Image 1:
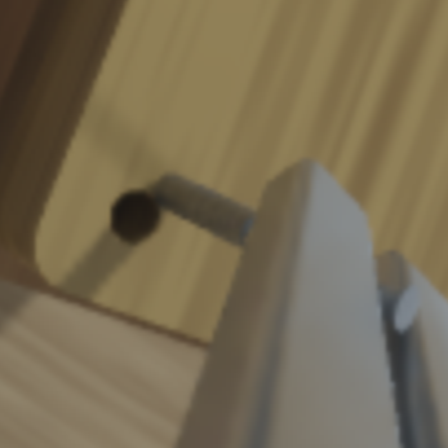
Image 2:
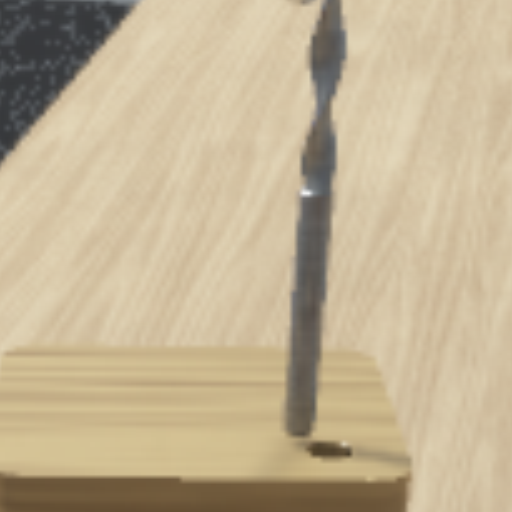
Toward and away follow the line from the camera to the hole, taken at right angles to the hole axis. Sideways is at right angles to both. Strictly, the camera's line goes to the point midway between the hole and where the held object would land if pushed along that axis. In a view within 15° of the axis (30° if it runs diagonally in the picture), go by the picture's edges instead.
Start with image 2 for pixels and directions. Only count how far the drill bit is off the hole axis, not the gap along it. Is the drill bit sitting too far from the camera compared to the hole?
Yes
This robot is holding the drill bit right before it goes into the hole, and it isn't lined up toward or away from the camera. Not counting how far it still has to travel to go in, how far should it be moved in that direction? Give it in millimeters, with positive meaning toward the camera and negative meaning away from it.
+1.5 mm
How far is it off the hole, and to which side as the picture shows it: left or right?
3.7 mm to the left
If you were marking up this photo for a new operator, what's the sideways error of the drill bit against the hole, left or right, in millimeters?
Left, 3.7 mm
